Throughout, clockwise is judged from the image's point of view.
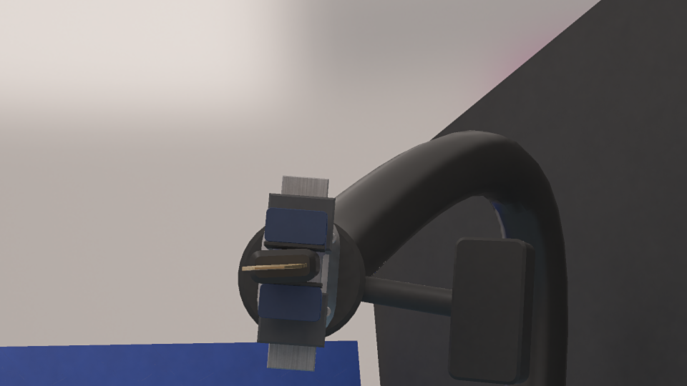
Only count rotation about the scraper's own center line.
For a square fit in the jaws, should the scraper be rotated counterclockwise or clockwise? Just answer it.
Clockwise
